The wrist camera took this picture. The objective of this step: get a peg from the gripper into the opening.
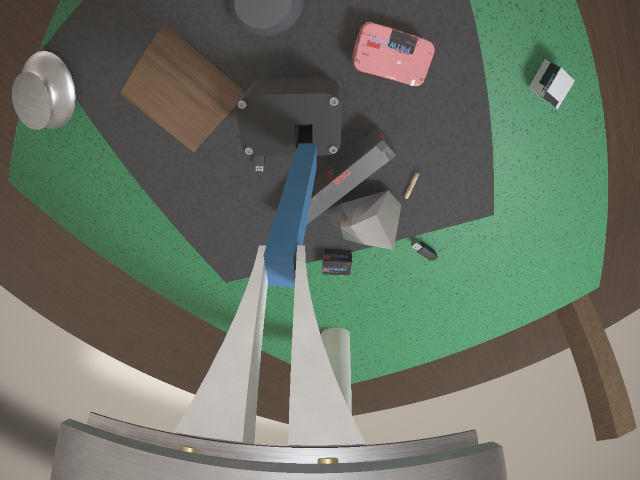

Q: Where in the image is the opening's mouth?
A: (303, 136)
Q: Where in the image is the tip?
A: (307, 155)
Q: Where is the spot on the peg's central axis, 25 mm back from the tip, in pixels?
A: (303, 173)
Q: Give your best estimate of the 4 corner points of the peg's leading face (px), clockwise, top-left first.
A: (298, 143), (316, 143), (316, 168), (299, 167)
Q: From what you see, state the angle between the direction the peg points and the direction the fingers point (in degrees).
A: 6.3 degrees
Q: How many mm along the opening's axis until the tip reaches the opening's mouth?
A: 18.3 mm
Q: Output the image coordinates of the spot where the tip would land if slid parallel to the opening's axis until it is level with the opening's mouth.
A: (309, 144)
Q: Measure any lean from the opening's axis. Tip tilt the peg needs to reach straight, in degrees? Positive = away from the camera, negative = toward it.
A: -1.8°
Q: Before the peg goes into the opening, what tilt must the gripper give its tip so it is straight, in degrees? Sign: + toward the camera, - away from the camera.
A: +1.8°
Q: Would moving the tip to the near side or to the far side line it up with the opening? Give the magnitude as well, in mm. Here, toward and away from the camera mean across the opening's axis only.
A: Near side, 5.7 mm
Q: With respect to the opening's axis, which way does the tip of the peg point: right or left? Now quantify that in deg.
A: Right, 3.5 degrees
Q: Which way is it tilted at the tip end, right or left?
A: right
